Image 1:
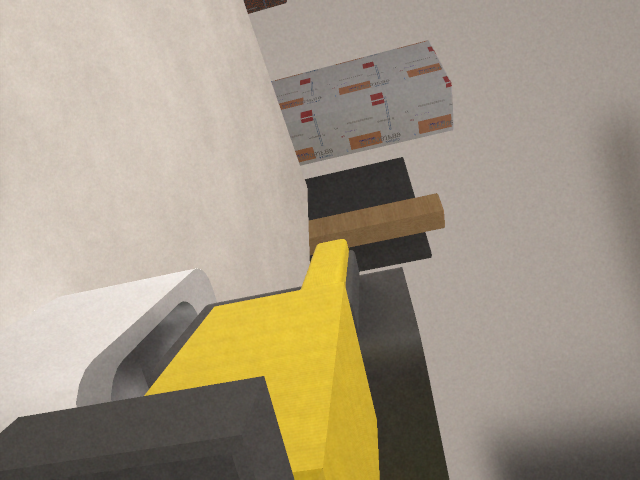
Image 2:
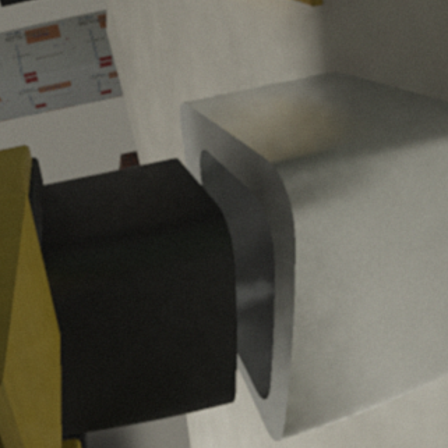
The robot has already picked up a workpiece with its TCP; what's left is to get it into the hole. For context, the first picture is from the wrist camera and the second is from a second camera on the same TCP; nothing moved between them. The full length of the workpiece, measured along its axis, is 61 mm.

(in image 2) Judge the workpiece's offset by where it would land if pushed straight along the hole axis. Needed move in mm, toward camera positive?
-1.2 mm
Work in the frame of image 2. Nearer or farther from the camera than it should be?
nearer
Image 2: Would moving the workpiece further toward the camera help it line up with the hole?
No
